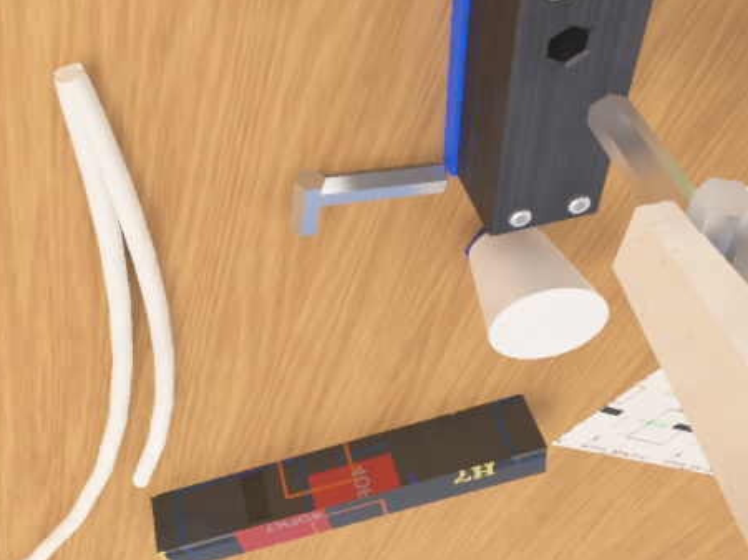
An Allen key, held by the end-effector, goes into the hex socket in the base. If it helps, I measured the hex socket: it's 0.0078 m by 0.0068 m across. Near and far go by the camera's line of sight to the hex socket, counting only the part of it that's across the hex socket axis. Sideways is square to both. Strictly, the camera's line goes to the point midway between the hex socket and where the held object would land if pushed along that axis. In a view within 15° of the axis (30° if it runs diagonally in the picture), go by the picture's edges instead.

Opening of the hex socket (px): [570, 46]
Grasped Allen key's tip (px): [606, 108]
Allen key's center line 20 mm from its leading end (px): [663, 191]
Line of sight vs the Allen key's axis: 49 degrees
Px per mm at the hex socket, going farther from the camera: 4.1
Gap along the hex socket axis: 9.4 mm
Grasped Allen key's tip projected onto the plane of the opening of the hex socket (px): [580, 76]

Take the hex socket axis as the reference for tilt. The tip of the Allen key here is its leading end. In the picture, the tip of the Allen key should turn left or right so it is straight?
left

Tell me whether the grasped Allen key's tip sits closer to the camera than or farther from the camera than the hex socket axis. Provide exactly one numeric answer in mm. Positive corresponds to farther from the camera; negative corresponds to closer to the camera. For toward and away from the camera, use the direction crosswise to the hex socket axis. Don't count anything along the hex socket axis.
+7.5

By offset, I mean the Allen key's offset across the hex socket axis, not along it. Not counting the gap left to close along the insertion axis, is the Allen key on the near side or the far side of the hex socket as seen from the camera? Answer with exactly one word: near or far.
far
